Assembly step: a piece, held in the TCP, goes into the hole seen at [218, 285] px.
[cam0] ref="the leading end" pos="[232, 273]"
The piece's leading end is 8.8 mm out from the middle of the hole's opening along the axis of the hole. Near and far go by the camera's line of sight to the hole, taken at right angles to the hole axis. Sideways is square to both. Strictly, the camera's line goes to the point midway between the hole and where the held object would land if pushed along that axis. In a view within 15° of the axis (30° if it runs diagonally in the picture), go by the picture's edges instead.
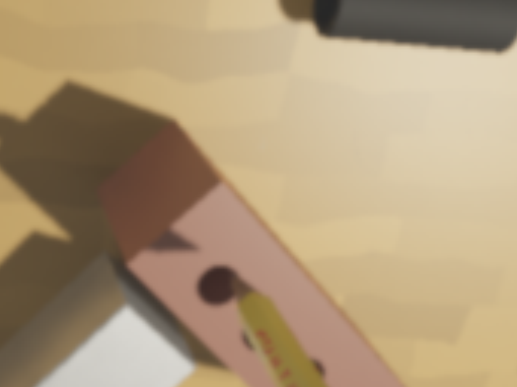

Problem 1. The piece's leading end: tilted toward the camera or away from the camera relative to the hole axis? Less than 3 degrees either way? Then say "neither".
neither

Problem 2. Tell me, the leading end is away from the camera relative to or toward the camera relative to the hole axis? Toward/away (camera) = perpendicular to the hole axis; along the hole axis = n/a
Toward

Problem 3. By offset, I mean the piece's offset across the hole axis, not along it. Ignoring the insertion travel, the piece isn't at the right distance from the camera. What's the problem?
It's too close to the camera.

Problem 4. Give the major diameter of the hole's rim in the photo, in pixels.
46 px

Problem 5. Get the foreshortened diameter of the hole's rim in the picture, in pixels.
40 px

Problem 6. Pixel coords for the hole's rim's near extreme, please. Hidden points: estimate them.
[207, 268]

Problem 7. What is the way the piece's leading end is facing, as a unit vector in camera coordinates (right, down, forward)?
[-0.16, -0.46, 0.87]

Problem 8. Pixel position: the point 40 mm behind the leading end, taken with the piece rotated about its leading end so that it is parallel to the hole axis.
[293, 369]

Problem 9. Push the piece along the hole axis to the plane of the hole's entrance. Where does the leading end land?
[222, 256]

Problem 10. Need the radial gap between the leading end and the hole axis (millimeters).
6.9 mm
